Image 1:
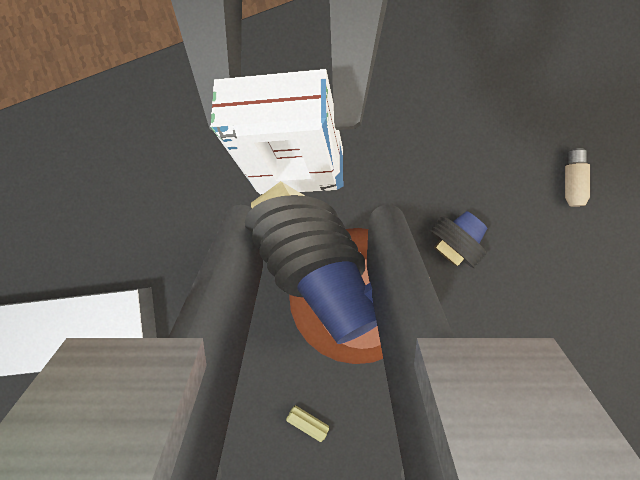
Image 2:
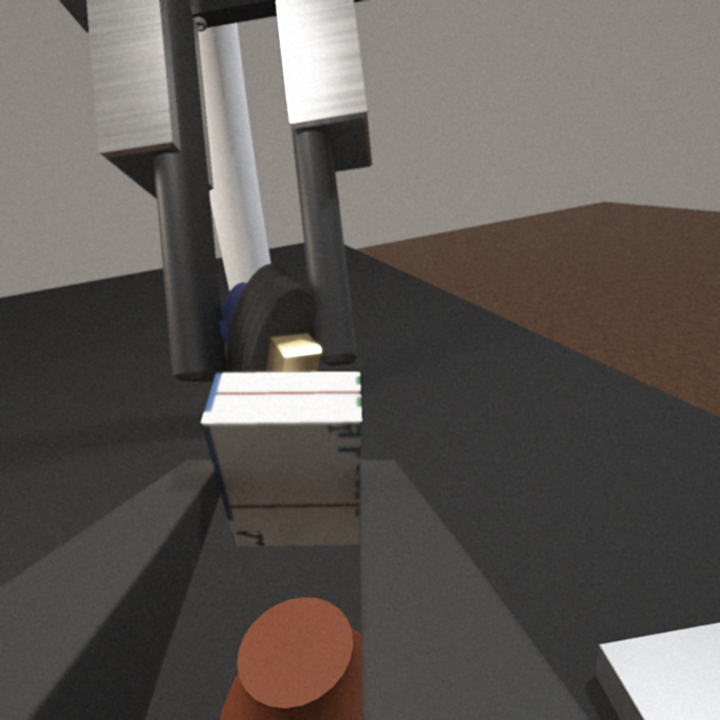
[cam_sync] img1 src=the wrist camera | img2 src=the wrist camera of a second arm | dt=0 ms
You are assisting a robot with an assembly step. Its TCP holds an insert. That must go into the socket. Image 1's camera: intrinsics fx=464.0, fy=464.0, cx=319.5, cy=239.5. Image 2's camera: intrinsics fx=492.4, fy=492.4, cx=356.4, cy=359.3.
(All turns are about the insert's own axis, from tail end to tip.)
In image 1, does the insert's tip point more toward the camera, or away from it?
away
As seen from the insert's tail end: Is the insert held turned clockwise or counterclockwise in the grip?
counterclockwise
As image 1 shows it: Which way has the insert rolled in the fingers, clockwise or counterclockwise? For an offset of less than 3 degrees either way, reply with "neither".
counterclockwise
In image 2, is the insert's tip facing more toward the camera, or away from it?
toward
